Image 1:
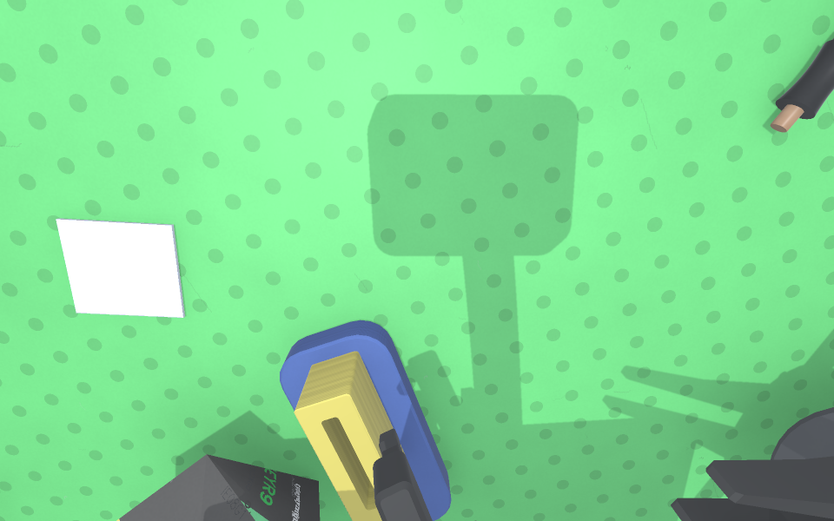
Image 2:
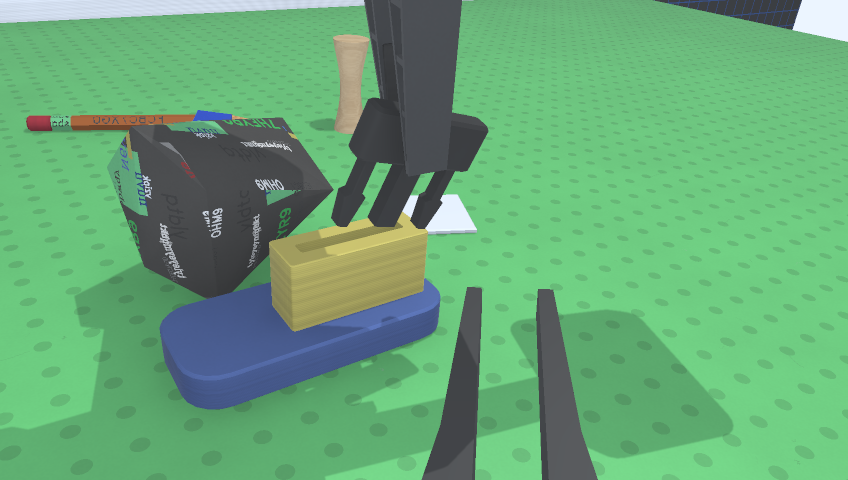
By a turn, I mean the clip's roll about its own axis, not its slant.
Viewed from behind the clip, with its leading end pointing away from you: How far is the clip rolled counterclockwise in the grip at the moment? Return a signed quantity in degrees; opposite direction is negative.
+19
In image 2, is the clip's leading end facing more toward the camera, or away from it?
Away
